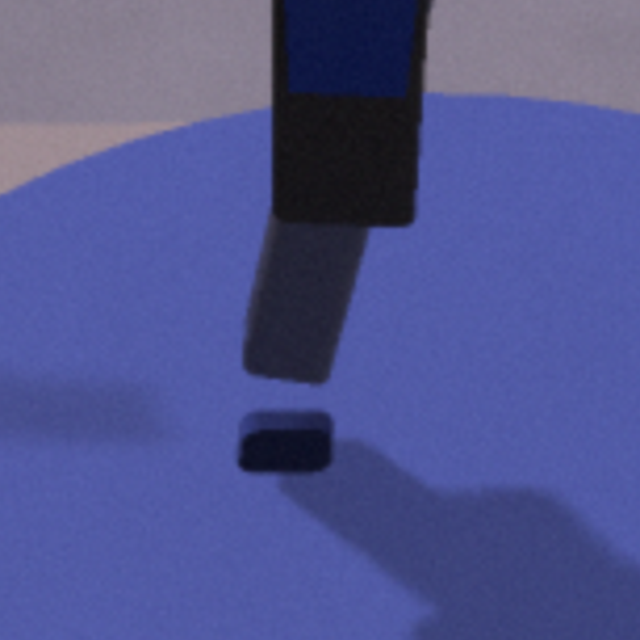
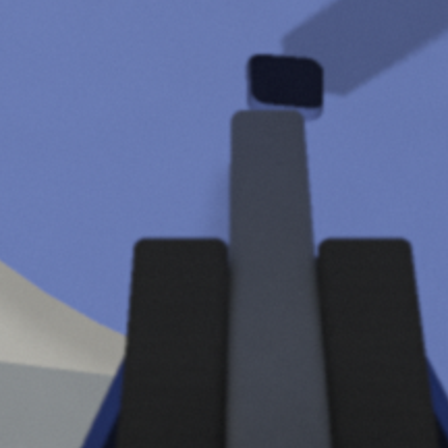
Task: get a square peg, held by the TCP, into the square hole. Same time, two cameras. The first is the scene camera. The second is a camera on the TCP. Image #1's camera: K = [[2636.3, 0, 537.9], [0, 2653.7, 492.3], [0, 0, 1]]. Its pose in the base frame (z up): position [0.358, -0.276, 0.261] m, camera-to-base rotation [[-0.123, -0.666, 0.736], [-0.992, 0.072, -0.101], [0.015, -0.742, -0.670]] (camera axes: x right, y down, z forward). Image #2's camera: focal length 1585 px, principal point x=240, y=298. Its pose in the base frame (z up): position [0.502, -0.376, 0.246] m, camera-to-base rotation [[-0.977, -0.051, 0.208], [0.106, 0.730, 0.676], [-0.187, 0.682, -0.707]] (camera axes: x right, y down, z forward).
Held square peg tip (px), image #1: x=287, y=346
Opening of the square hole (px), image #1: x=285, y=441
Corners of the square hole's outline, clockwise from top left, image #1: x=239, y=410, x=334, y=409, x=332, y=472, x=235, y=473
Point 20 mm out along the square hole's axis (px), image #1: x=273, y=256
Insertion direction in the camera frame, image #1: [-0.01, 0.74, 0.67]
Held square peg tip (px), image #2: x=267, y=143
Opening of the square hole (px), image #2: x=284, y=87
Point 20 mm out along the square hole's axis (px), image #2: x=250, y=208
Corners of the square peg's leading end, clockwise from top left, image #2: x=230, y=109, x=305, y=109, x=303, y=176, x=230, y=176
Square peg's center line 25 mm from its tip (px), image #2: x=271, y=267
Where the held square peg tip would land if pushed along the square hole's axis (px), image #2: x=284, y=82
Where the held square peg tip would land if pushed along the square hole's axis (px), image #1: x=293, y=441
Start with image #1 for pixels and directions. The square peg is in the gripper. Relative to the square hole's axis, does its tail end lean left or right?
Right
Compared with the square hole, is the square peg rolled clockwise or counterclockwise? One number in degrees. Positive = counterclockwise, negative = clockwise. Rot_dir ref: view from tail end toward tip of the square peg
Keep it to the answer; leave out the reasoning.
0
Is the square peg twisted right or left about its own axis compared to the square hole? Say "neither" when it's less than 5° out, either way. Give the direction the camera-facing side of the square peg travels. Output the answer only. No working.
neither
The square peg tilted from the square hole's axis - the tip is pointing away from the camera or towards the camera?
Away
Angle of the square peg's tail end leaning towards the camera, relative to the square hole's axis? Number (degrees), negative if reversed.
12
